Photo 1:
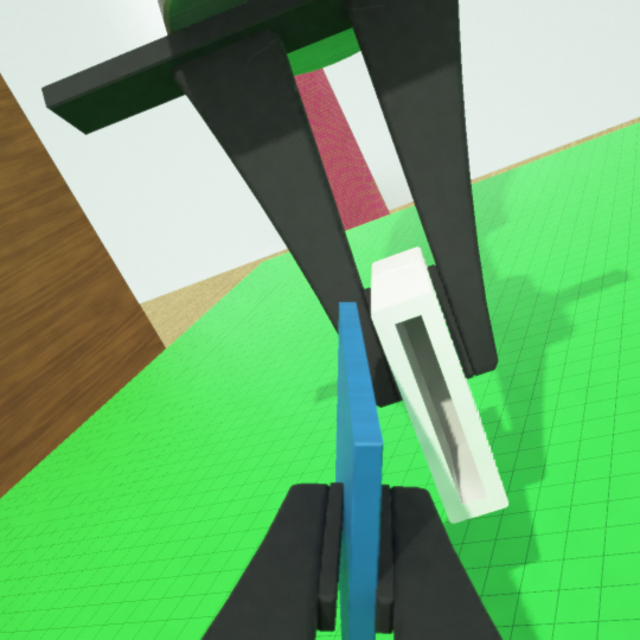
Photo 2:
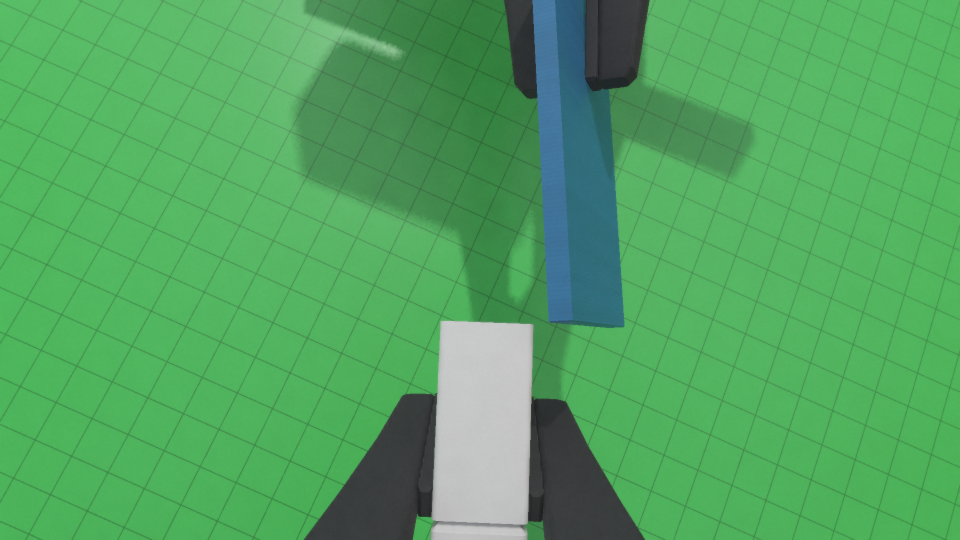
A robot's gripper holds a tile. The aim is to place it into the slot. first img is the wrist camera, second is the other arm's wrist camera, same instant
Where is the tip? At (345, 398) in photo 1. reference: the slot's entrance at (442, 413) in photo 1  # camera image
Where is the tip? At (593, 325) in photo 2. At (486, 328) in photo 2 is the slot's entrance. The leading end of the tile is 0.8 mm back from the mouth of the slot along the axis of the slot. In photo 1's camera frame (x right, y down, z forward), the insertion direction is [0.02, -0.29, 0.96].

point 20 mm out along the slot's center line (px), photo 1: (453, 463)
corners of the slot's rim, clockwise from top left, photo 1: (394, 324), (421, 314), (487, 496), (462, 504)
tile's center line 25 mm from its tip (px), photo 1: (350, 457)
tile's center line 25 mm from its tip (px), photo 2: (584, 167)
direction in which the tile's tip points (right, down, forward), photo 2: [0.04, 0.99, -0.13]
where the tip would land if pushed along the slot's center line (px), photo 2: (593, 330)
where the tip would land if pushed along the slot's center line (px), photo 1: (345, 397)
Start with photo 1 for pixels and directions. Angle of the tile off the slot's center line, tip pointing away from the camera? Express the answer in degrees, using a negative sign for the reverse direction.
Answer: 1
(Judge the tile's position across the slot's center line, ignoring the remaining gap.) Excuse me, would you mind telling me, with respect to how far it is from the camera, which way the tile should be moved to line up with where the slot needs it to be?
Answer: Farther from the camera
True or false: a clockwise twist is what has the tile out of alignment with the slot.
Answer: True
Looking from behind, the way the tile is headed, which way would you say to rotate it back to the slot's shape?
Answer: Counterclockwise.
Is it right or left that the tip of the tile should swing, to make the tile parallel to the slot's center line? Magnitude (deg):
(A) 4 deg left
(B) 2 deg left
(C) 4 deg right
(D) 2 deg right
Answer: C
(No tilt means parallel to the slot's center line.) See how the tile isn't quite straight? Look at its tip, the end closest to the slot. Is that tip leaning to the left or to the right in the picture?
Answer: Left
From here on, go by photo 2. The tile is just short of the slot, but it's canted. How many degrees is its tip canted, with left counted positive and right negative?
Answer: -4°
